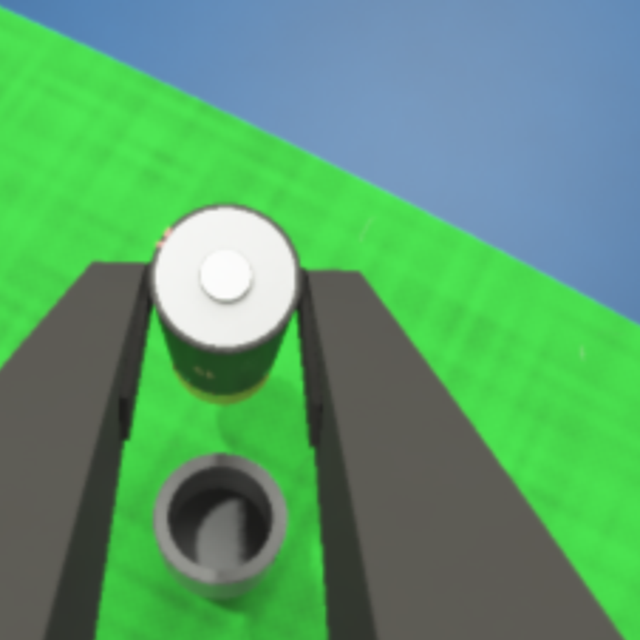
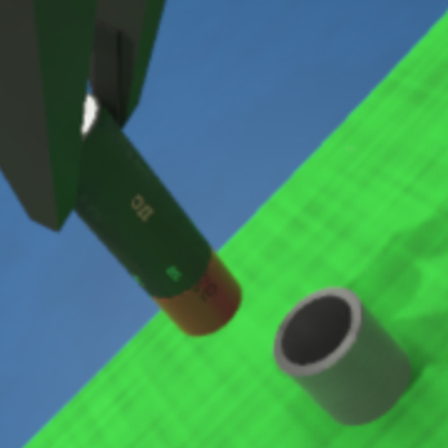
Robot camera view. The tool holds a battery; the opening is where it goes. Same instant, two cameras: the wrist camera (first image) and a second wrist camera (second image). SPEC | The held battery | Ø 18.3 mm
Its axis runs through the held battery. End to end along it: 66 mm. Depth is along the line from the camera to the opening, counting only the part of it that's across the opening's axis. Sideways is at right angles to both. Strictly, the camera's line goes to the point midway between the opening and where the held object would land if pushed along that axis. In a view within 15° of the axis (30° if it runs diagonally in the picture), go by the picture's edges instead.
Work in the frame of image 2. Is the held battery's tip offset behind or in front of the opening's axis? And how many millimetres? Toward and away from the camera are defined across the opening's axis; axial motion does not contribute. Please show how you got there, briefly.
Leading end at (208,305), opening at (316,329)
Gap along the axis ≈ 8.5 mm
Pushed straight in, it lands at (229,324)
Its miss has a component of 65.3 px away from the viewer
Scale that way ≈ 2.71 px/mm
Offset = 65.3 / 2.71 = 24.1 mm
=> Behind, 24.1 mm
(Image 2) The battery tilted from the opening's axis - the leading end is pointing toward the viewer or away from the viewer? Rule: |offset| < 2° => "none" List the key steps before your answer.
Leading end at (208,305)
50 mm back along its center line: (99,173)
If it were straight, that would be at (70,173)
The difference has a component of 16.8 px toward the viewer
At about 2.05 px/mm, that's 16.8 / 2.05 = 8.2 mm
Its top leans asin(8.2 / 50) = 9° that way, so its leading end points away from the viewer
=> Away
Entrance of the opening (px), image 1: (220,517)
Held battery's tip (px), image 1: (222,353)
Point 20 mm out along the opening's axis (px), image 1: (221,495)
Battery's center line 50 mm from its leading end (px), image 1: (224,300)
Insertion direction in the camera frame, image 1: [0.01, 0.34, 0.94]
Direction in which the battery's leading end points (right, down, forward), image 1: [0.01, 0.16, 0.99]
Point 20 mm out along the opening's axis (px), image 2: (267,278)
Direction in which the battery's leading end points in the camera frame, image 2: [0.50, 0.61, 0.61]
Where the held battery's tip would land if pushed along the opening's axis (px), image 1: (222,368)
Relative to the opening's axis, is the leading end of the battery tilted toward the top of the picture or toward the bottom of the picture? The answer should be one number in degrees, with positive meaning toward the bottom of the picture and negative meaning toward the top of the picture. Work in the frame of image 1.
-11
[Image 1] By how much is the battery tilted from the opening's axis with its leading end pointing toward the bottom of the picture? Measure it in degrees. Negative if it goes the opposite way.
-11
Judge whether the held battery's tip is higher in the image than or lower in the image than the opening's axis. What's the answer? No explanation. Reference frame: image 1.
Higher
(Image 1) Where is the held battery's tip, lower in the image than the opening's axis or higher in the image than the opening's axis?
Higher
